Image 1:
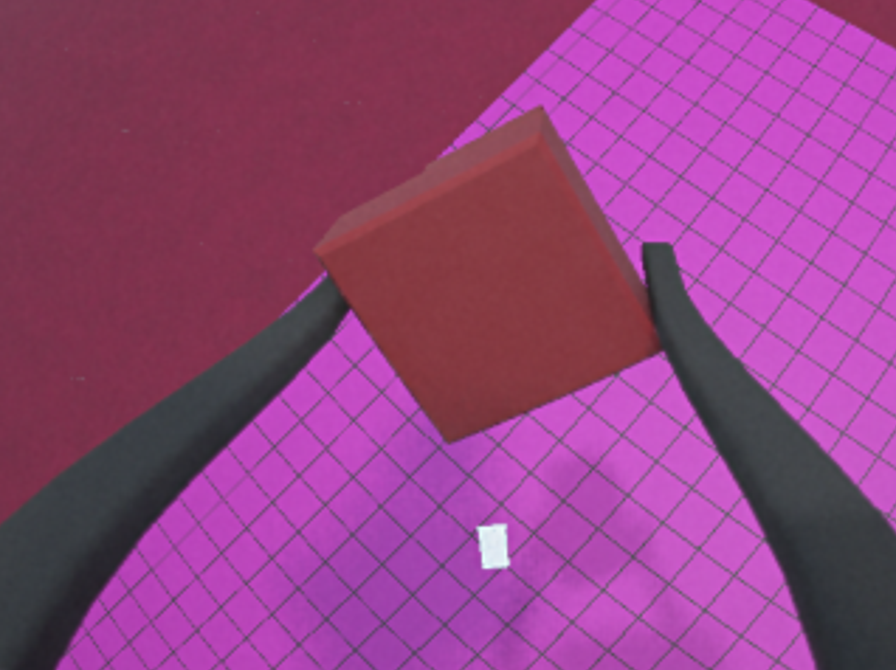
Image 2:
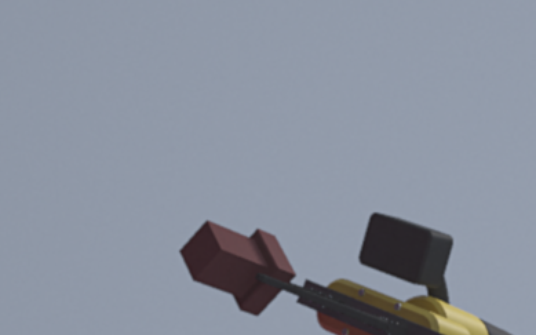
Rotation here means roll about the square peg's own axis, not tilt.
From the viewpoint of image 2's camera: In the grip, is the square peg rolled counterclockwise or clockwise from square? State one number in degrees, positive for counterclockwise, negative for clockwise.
-29

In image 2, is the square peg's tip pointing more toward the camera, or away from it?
Toward

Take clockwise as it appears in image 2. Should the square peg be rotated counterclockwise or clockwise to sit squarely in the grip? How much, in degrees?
29 degrees counterclockwise

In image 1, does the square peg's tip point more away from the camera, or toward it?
Away
